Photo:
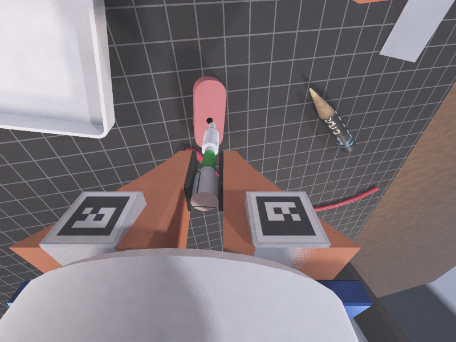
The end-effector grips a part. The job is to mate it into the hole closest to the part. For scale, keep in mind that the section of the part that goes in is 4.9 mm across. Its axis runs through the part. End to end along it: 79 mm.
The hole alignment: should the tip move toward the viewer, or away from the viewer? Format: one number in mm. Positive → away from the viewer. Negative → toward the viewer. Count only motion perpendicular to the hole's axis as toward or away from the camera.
3

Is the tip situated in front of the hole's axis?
Yes

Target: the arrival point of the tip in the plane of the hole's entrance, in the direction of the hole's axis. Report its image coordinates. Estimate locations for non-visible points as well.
(209, 117)

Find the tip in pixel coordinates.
(212, 124)

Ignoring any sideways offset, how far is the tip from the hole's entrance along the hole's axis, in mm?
17 mm

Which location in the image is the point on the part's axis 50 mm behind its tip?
(208, 162)

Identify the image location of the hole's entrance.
(209, 120)

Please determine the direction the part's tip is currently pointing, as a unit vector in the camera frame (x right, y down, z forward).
[0.00, -0.62, 0.79]

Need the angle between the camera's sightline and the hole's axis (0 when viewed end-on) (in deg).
22°

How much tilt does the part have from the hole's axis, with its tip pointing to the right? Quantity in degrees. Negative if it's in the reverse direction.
12

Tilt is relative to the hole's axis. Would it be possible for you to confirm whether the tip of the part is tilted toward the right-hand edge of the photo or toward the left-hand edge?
It is tilted toward the right-hand edge.

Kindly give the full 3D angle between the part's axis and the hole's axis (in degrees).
12°
